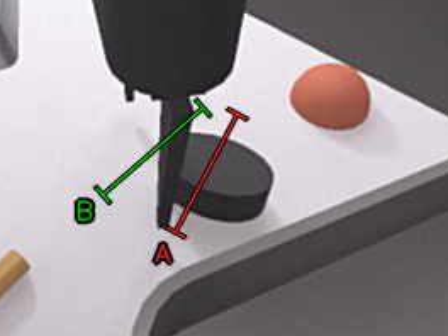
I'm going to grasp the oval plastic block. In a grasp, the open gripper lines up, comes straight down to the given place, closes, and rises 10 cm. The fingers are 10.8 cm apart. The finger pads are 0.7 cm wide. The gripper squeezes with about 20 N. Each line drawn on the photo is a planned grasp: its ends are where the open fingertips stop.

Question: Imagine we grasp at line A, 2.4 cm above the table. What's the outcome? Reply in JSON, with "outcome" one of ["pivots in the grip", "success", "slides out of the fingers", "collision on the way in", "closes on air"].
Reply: {"outcome": "success"}
